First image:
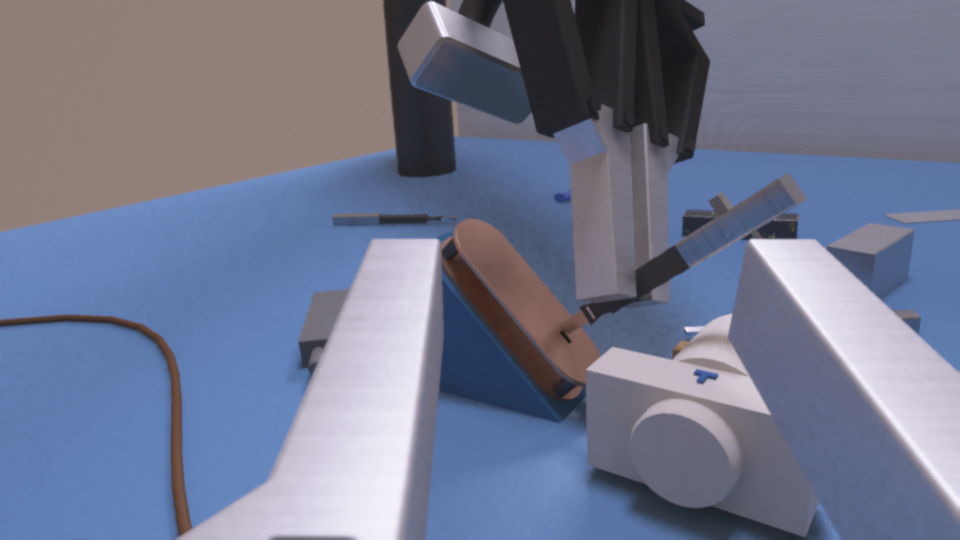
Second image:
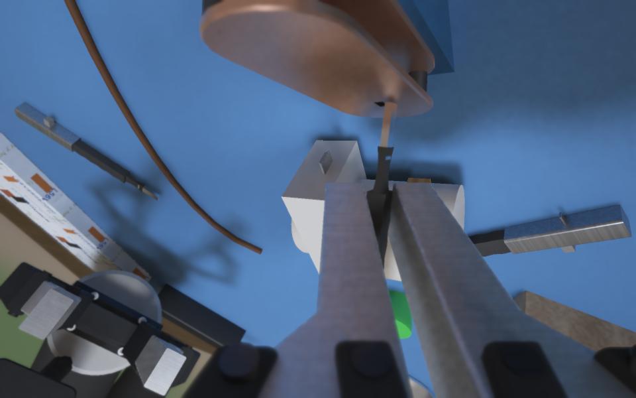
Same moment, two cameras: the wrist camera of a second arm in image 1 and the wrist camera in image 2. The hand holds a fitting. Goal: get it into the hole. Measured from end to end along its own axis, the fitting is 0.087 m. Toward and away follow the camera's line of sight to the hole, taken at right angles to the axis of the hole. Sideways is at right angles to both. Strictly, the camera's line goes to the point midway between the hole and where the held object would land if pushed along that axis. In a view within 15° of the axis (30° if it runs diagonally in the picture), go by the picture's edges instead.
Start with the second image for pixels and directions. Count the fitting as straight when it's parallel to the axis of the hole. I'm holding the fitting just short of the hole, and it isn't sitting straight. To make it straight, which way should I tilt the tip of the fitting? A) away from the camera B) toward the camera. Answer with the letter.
A
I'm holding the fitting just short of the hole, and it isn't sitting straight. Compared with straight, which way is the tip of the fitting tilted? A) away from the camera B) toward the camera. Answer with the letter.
B
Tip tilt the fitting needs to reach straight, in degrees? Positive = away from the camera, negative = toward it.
+8°
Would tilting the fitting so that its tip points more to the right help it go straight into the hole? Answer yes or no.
no
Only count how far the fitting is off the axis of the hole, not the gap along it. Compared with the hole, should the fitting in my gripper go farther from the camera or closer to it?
It should go farther from the camera.
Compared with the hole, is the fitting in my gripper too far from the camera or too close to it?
It's too close to the camera.
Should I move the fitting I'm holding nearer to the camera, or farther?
I should move it farther.
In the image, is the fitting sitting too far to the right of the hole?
Yes
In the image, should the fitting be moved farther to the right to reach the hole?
No
